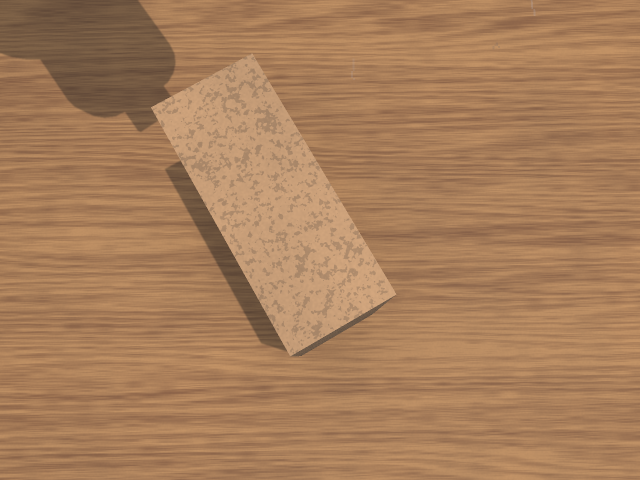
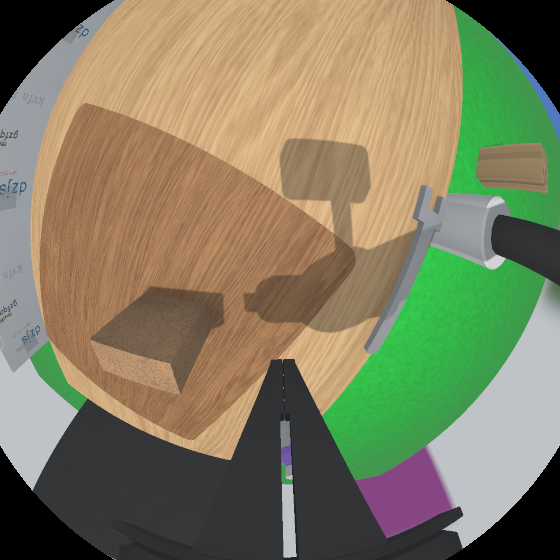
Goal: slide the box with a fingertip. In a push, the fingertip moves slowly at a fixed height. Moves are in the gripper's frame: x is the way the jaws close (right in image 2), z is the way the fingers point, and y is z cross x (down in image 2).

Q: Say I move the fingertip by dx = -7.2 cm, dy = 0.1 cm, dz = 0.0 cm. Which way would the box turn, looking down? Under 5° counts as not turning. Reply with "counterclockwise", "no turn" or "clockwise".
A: no turn
